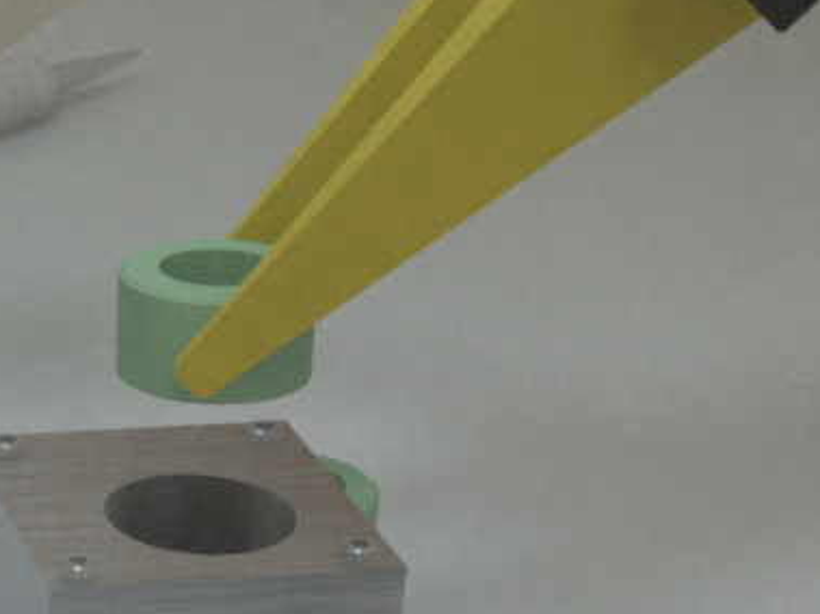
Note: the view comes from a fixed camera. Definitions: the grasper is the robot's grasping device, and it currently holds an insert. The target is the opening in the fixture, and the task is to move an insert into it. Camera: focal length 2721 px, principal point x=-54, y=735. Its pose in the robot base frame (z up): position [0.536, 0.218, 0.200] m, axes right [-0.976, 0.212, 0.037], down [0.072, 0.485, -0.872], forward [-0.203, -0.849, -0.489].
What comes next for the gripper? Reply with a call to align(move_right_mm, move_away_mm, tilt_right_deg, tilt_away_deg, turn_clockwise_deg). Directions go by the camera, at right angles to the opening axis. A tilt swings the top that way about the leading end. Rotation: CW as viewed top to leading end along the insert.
align(0.0, 0.0, 2, -1, 0)
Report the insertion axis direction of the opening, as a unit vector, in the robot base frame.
[0.00, 0.00, -1.00]
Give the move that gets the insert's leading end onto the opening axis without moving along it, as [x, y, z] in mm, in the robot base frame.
[0.0, 0.0, 0.0]
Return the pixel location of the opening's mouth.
x=199, y=513
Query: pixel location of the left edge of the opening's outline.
x=104, y=505
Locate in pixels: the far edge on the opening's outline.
x=203, y=475
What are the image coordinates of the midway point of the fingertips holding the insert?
x=188, y=348
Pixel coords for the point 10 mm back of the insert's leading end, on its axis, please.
x=216, y=303
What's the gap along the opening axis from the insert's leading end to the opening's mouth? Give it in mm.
22.8 mm
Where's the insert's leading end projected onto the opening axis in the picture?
x=213, y=370
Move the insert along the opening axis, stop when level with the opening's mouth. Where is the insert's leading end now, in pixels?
x=200, y=513
